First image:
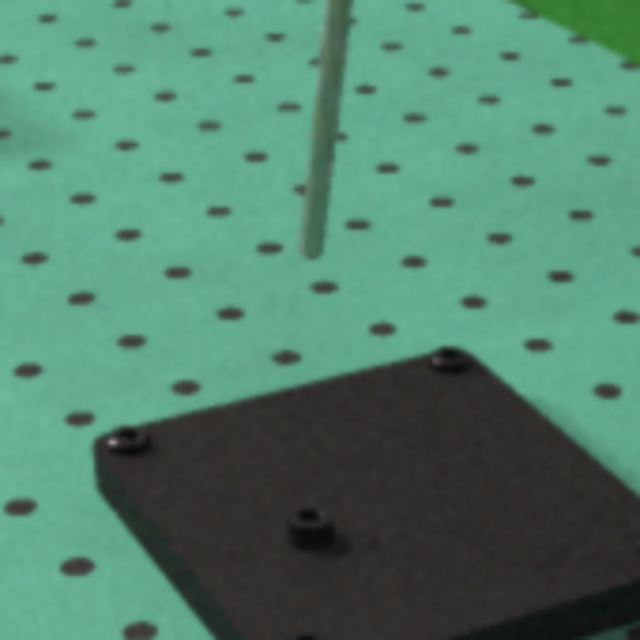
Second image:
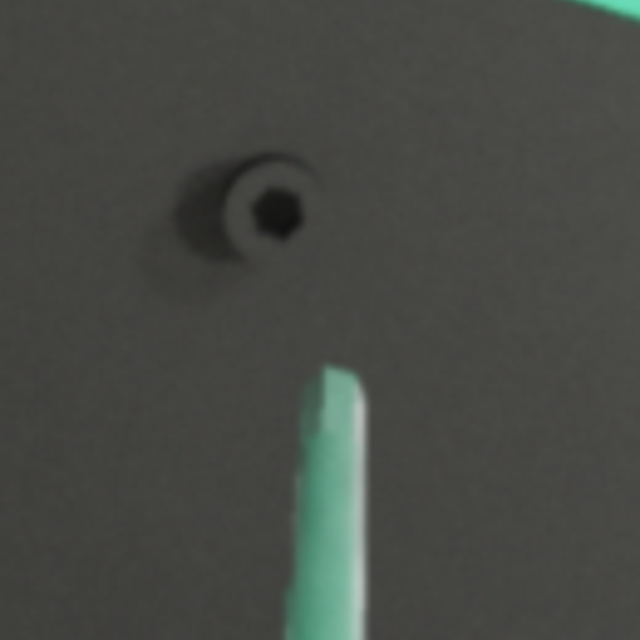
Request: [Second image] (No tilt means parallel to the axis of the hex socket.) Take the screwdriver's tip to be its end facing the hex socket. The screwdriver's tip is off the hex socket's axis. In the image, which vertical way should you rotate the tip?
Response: Down
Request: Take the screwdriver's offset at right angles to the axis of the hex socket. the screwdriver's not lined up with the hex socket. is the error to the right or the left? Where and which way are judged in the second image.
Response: to the right
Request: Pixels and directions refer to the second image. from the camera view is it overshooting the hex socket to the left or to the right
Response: to the right
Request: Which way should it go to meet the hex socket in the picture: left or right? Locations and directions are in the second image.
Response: Left
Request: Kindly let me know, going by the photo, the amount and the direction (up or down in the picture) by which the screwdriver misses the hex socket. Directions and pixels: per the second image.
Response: Down, 2.6 mm
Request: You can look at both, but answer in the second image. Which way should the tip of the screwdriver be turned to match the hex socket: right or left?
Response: Left
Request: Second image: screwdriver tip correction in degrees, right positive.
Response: -4.3
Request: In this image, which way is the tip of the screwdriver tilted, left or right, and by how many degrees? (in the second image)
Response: Right, 4.3 degrees
